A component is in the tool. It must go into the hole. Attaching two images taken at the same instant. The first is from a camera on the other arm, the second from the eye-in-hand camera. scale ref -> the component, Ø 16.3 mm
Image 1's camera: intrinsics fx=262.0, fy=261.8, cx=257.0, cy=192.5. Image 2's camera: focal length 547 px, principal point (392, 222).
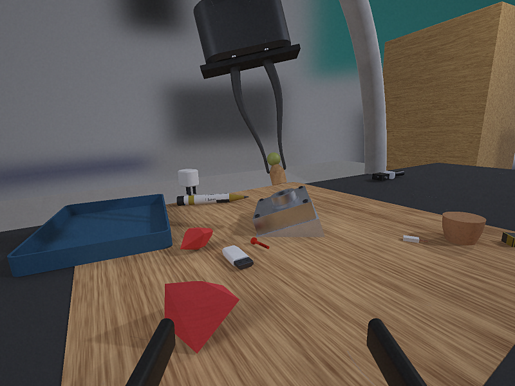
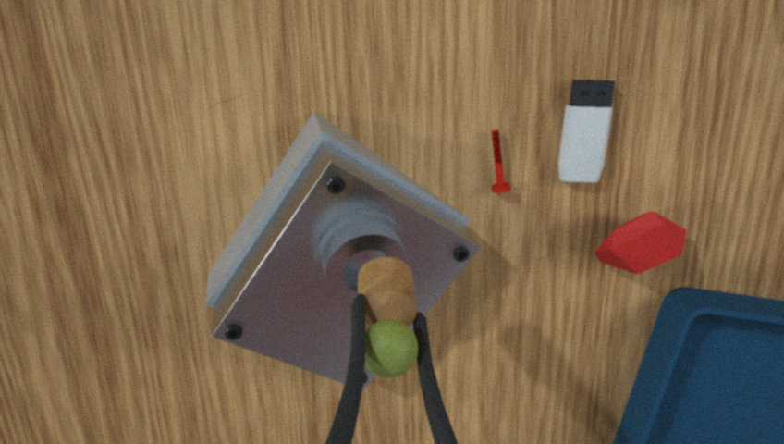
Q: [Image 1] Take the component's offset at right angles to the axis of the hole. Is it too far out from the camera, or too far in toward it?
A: Too far in toward the camera, 6 mm.
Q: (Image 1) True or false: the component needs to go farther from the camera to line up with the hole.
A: True
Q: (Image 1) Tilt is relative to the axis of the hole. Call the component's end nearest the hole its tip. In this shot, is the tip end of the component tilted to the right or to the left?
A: It's tilted to the left.
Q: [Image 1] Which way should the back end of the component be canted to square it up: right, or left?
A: It should be canted left.
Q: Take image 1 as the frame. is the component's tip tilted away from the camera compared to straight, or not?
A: no
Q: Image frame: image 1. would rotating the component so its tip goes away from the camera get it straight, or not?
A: yes
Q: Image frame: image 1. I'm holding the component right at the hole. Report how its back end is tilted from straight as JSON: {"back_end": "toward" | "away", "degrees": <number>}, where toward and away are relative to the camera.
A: {"back_end": "away", "degrees": 11}
